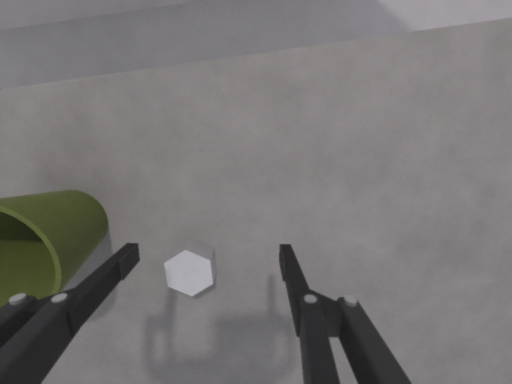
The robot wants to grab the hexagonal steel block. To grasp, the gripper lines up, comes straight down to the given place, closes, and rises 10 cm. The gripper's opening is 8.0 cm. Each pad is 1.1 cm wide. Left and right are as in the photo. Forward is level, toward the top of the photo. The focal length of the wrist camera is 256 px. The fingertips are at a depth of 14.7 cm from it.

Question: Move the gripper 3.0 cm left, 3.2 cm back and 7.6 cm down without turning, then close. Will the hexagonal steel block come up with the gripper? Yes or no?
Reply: No

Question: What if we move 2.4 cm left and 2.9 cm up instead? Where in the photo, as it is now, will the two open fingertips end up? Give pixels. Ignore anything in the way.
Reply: [61, 281] and [234, 282]

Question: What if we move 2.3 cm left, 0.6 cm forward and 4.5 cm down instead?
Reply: [133, 215] and [242, 216]

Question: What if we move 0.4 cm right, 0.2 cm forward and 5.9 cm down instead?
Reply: [176, 214] and [277, 215]
